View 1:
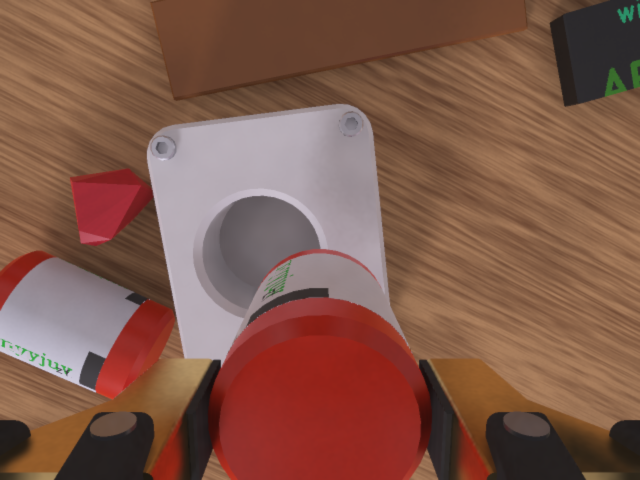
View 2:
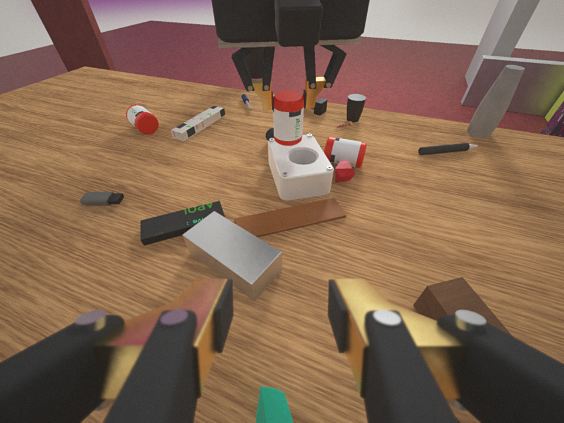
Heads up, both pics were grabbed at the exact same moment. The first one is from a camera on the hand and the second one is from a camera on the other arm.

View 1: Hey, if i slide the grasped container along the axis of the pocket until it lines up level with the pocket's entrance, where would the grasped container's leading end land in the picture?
(320, 292)

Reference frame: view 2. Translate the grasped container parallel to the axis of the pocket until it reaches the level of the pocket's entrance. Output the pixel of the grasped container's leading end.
(287, 151)

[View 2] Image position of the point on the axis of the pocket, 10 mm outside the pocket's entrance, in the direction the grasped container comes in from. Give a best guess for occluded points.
(303, 147)

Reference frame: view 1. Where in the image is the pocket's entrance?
(260, 256)

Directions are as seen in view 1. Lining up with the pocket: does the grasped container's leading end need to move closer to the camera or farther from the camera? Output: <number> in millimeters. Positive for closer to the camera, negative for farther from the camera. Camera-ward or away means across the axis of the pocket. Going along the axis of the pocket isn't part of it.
5.7

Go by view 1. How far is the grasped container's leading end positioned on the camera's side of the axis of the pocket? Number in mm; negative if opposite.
-5.7

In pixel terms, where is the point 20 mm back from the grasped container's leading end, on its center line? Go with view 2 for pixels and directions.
(288, 122)

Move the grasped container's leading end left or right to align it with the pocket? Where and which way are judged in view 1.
Left

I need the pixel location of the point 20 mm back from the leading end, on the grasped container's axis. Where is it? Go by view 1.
(320, 345)

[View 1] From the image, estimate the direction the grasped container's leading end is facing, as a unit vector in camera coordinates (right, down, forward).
[0.00, -0.18, 0.98]

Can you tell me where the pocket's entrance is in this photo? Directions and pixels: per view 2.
(302, 155)

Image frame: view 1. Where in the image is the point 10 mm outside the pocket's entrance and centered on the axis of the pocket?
(255, 265)

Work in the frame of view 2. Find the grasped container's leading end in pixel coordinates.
(287, 139)

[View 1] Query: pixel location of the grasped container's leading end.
(320, 311)
